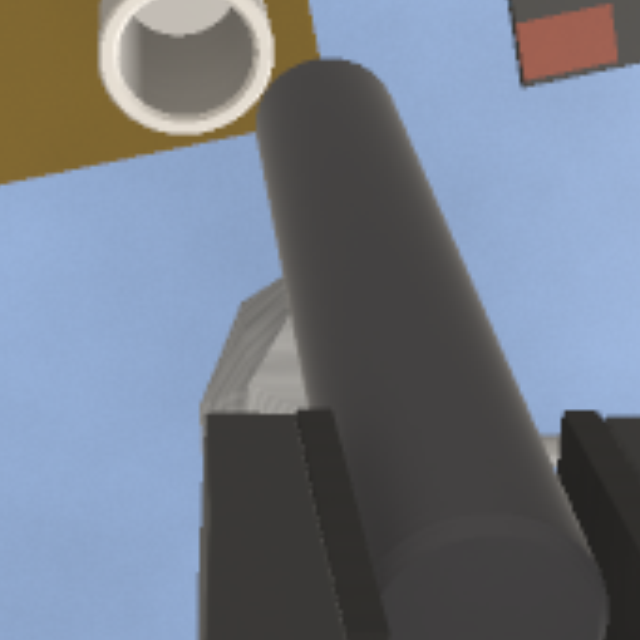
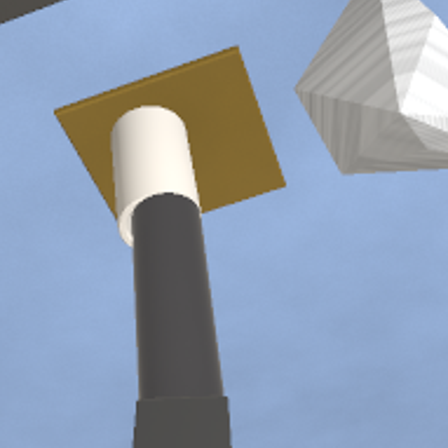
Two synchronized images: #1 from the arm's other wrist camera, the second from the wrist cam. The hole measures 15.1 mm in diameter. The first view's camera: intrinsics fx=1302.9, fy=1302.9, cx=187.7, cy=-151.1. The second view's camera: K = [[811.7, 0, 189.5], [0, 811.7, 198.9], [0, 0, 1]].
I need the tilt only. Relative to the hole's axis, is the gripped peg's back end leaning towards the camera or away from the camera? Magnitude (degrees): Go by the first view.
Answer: Towards, 2°

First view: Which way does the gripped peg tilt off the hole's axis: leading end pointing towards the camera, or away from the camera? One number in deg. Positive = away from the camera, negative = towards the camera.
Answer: 2

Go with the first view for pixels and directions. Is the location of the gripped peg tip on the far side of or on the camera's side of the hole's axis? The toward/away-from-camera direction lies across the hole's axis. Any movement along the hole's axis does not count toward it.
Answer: Far side

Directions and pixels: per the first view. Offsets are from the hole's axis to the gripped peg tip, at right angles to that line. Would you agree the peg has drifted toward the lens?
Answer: No
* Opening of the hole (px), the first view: [185, 56]
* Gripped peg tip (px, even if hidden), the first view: [324, 120]
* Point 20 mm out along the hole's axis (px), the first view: [193, 146]
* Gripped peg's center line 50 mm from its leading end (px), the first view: [429, 457]
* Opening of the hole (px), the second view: [160, 225]
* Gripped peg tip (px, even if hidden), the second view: [165, 215]
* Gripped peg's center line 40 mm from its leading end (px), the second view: [179, 376]
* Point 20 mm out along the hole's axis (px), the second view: [169, 291]
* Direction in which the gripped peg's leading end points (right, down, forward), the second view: [-0.08, -0.69, 0.72]
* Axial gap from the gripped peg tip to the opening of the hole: 11 mm
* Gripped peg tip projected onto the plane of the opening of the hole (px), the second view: [160, 180]
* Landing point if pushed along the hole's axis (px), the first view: [310, 71]

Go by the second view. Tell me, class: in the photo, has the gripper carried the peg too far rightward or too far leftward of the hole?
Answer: It has carried it too far rightward.
